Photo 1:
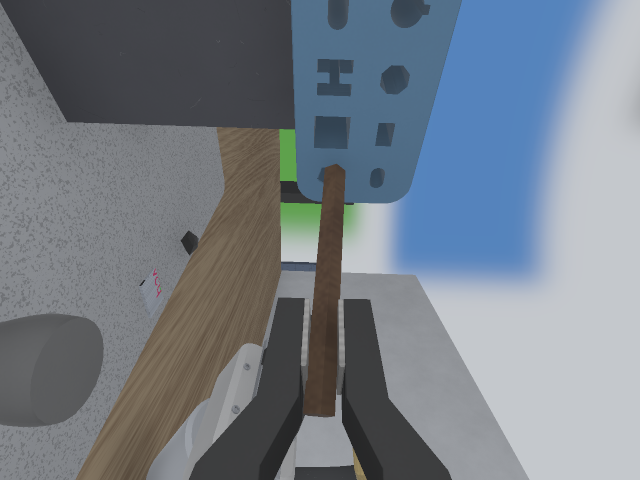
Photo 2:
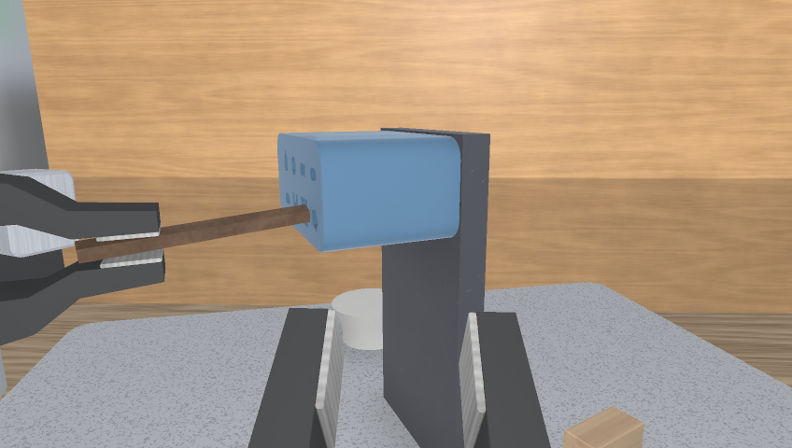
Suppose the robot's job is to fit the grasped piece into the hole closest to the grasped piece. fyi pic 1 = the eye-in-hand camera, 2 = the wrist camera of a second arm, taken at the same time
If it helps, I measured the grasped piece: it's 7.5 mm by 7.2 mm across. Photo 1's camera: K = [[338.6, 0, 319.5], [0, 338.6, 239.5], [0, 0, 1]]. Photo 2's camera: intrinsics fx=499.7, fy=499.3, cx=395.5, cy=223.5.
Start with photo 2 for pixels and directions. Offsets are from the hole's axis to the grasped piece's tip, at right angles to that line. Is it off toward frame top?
Yes

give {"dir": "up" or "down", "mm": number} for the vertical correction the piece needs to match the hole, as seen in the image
{"dir": "down", "mm": 3}

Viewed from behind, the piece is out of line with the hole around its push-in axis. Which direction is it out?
Counterclockwise

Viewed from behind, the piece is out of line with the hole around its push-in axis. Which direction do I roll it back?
Clockwise

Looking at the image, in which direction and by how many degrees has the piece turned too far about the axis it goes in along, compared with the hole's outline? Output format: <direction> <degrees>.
counterclockwise 28.7

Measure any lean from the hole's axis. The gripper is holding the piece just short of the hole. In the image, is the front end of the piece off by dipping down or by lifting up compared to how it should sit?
up

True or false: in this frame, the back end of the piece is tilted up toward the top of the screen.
False

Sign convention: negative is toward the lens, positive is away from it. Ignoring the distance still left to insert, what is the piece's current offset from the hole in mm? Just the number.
4

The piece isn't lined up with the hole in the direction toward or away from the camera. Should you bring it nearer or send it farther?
Nearer

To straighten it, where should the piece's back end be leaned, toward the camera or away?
It should be leaned away from the camera.

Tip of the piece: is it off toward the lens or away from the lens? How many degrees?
Away from the lens, 9.5°
